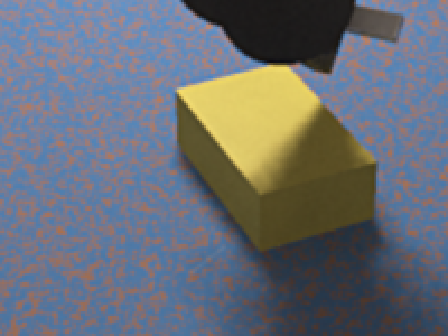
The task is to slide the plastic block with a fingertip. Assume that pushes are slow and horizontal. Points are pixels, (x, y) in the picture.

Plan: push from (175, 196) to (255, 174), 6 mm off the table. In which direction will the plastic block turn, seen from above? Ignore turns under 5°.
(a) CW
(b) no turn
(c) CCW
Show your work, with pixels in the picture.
In the picture, it goes mostly right.
The center of mass is at (272, 152). Projected to the push's height, it's at (272, 169).
The push's line passes through the center of mass.
Pushing right, through the center of mass, slides it with almost no turn.
Answer: b
